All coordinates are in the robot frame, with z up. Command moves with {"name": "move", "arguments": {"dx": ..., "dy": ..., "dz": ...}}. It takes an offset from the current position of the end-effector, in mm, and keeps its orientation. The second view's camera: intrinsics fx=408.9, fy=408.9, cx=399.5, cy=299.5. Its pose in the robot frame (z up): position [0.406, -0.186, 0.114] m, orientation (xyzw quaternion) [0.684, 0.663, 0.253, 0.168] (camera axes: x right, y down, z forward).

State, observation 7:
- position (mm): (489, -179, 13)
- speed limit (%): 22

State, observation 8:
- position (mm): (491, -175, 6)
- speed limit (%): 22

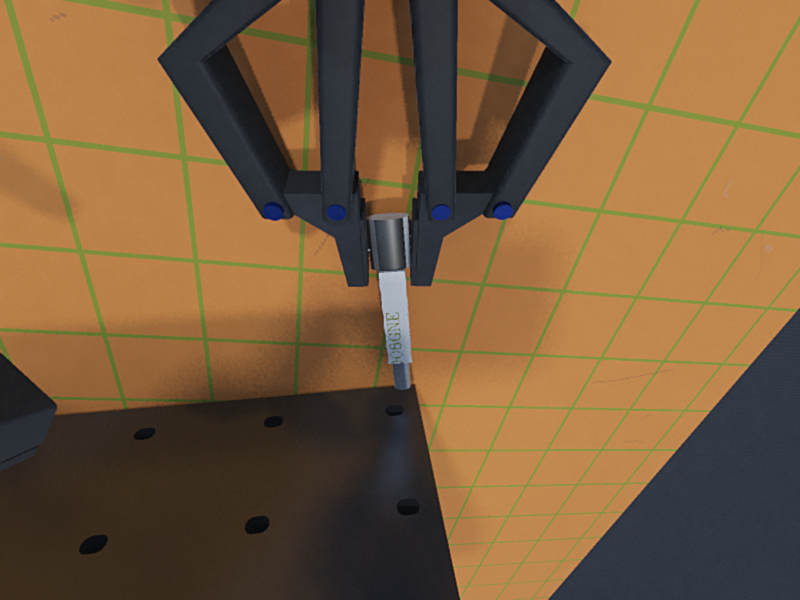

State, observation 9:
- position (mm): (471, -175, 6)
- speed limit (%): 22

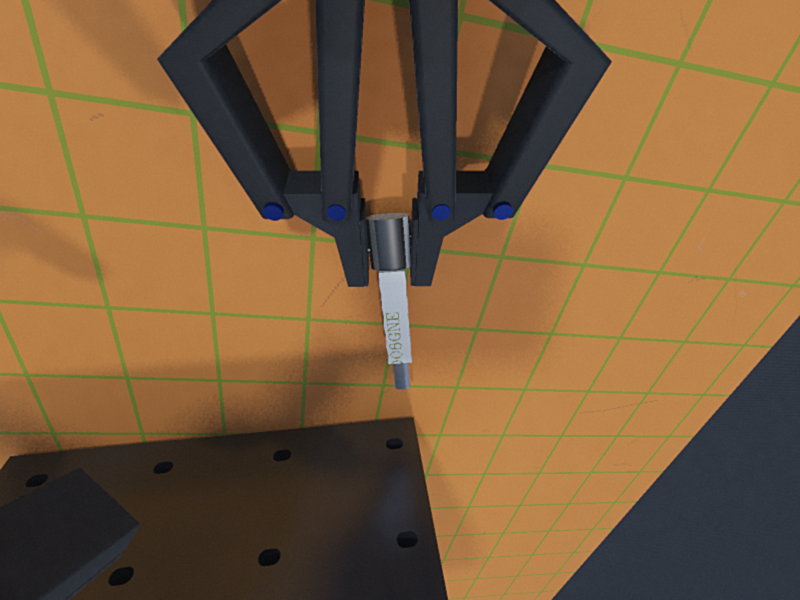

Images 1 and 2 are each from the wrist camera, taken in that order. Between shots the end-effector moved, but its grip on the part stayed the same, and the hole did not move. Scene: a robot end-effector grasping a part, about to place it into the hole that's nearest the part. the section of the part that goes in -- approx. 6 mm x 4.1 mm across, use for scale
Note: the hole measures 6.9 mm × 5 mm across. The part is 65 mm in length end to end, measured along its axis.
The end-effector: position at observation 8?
(491, -175, 6)
